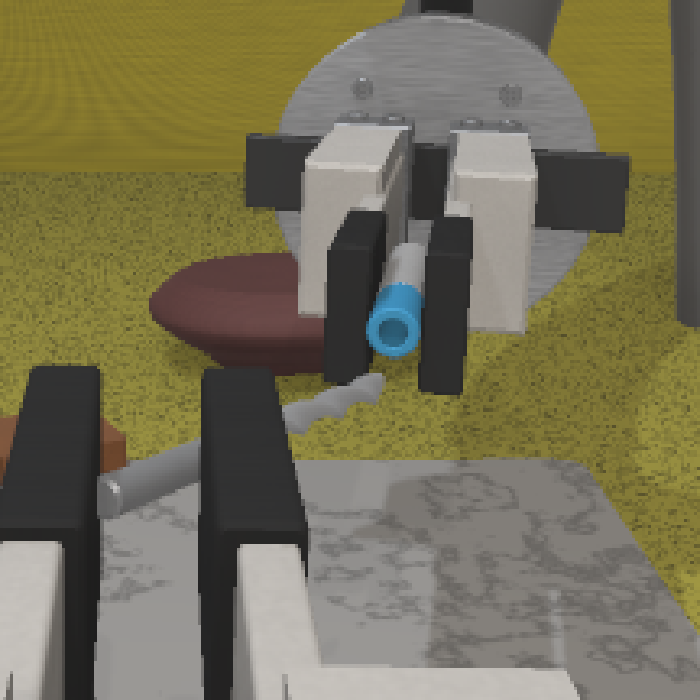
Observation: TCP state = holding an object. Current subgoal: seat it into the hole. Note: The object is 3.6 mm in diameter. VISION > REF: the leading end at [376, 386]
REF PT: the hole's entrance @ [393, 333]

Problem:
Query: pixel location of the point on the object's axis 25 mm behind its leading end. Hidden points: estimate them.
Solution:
[276, 428]
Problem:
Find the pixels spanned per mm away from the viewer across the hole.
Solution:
6.8
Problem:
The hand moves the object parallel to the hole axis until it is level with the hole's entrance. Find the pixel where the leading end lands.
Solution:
[393, 321]
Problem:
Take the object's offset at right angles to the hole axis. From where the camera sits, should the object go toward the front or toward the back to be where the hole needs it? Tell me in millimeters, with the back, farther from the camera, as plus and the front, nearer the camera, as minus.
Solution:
+1.8 mm
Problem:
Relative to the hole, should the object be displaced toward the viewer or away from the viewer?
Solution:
Away from the viewer
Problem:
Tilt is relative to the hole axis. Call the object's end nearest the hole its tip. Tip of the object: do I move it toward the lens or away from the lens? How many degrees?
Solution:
Toward the lens, 2°
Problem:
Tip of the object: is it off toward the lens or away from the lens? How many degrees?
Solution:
Away from the lens, 2°
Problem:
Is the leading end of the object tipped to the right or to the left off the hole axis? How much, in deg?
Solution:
21 degrees right
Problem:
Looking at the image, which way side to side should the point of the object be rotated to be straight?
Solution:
Left
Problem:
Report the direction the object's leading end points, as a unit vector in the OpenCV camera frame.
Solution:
[0.55, -0.04, 0.83]
